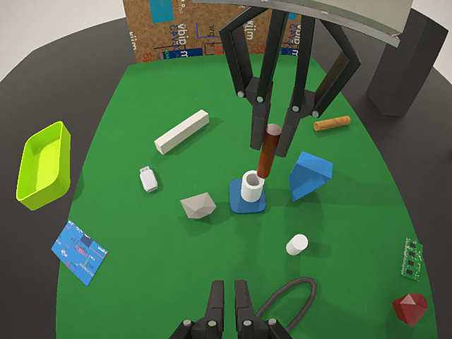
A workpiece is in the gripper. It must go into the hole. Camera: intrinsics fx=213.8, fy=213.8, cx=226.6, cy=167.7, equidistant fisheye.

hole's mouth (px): (253, 179)
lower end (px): (262, 173)
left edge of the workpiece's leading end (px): (256, 171)
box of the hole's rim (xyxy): [245, 173, 261, 186]
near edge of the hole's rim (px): (252, 185)
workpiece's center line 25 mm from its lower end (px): (266, 159)
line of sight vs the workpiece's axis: 36°
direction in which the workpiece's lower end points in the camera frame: [-0.01, 0.58, 0.81]
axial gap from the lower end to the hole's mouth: 1.7 mm
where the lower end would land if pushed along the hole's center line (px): (262, 173)
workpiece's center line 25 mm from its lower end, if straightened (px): (266, 159)
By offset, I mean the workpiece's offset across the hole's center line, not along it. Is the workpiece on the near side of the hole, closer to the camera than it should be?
No
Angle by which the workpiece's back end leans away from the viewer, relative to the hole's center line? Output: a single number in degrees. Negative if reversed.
0
